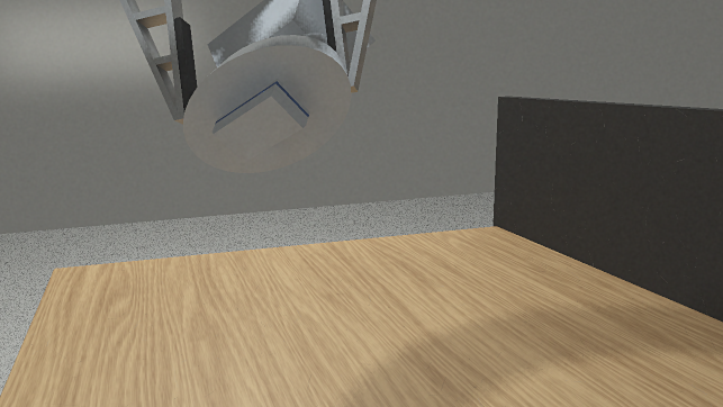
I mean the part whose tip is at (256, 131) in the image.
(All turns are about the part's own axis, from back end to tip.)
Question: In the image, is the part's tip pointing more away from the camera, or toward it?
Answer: Toward
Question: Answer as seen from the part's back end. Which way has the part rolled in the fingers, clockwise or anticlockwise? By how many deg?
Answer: Clockwise, 25.8°
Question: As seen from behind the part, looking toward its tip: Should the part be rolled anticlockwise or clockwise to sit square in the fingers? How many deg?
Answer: Anticlockwise, 25.8°
